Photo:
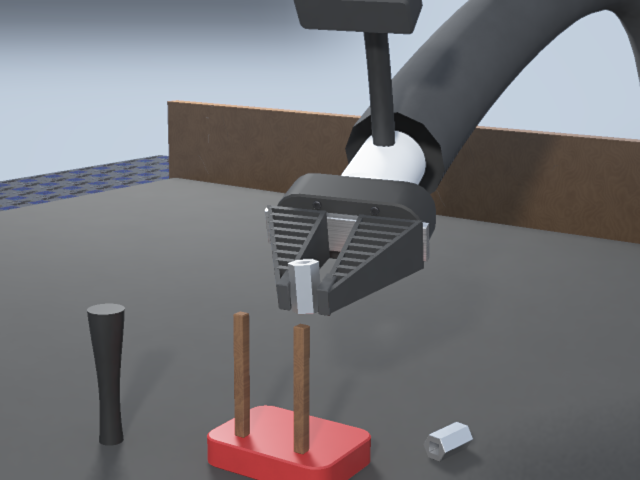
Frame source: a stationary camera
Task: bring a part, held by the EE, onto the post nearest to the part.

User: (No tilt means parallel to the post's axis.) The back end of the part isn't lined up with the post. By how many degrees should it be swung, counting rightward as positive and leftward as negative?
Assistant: +5°
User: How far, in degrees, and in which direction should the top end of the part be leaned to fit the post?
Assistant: 5° to the right
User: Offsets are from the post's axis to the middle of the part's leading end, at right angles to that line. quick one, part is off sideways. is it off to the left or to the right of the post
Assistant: to the right
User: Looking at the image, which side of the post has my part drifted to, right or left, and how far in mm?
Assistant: Right, 2.7 mm
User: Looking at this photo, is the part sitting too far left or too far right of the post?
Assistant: It's sitting too far right.
